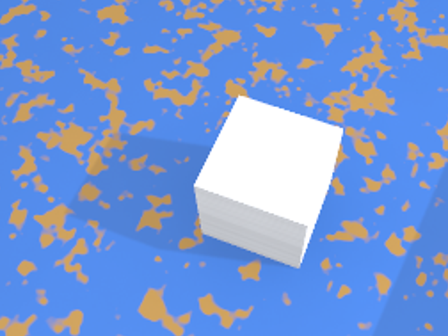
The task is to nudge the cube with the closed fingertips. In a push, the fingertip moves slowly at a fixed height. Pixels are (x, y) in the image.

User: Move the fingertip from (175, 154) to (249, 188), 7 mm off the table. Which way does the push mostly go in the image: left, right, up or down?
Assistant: right

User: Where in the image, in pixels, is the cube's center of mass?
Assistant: (269, 183)

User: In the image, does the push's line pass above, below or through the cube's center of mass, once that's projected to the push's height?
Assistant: Through it

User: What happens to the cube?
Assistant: It slides along with almost no turn.
